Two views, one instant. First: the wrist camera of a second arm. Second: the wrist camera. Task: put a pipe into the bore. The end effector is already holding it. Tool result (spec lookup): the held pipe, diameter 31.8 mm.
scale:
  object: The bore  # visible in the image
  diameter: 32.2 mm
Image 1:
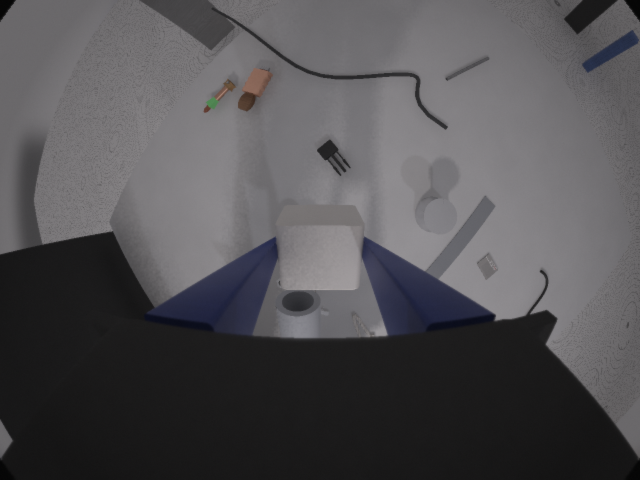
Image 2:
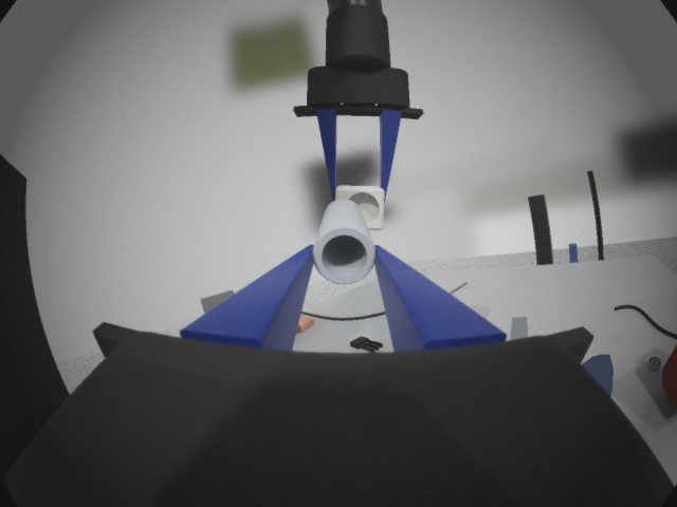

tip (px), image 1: (297, 300)
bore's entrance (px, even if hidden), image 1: (323, 274)
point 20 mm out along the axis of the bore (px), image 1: (323, 299)
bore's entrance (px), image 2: (362, 209)
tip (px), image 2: (343, 217)
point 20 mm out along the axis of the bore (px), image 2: (363, 213)
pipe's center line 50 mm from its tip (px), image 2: (343, 234)
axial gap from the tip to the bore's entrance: 24.1 mm
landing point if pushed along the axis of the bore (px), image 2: (343, 212)
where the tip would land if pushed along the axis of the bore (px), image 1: (296, 271)
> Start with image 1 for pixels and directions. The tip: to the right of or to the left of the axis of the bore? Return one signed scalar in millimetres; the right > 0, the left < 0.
-17.4
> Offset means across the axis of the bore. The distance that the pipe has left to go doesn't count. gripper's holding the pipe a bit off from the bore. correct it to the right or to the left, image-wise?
to the right
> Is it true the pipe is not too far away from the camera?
No
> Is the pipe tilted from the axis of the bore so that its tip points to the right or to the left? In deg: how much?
left, 1°
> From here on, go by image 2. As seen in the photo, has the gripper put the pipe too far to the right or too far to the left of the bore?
It has put it too far to the left.
